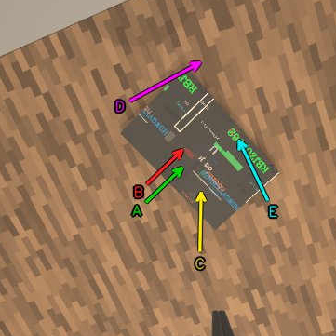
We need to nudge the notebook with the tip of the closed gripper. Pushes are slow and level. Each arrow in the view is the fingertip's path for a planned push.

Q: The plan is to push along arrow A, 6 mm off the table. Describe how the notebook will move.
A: It slides along with almost no turn.
